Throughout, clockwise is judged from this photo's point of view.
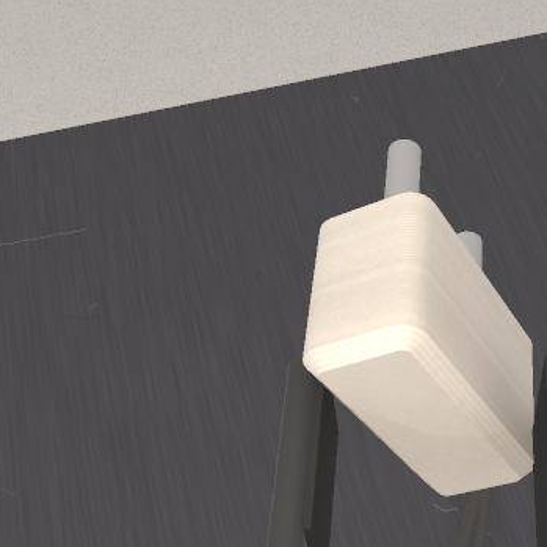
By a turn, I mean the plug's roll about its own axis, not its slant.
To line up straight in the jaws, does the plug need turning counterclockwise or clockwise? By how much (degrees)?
clockwise, 27.6°
